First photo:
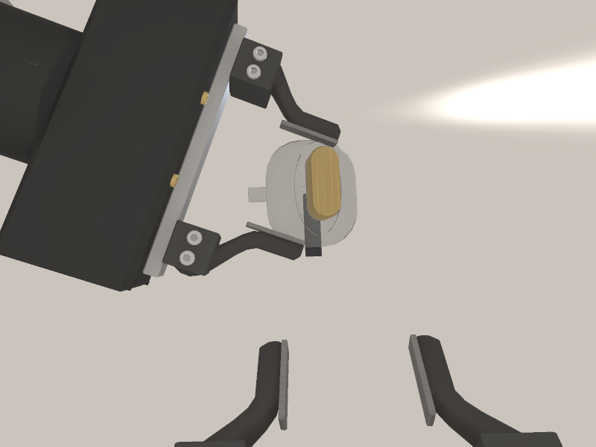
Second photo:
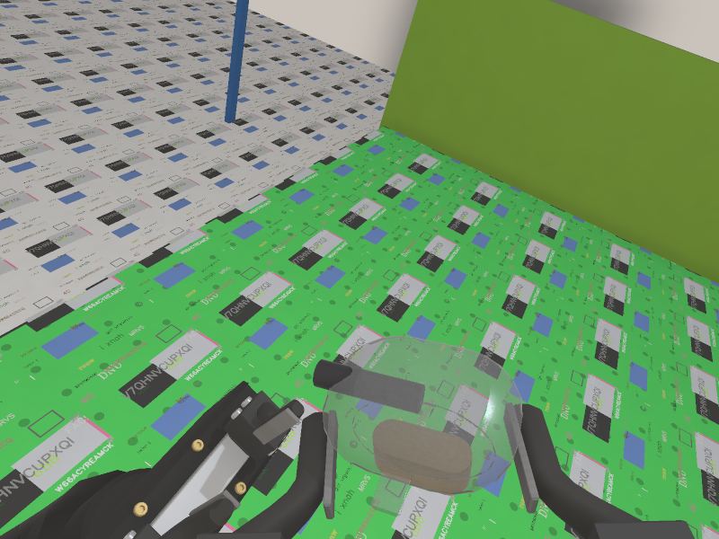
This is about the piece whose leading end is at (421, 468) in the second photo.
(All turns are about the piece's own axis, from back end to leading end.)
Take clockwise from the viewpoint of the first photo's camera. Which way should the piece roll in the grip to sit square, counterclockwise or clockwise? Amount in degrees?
clockwise, 21°

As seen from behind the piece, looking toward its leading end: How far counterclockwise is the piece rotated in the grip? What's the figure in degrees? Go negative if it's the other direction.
-21

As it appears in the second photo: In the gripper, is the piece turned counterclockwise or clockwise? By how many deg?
clockwise, 21°

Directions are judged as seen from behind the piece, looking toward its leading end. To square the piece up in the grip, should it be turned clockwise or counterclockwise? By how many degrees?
counterclockwise, 21°
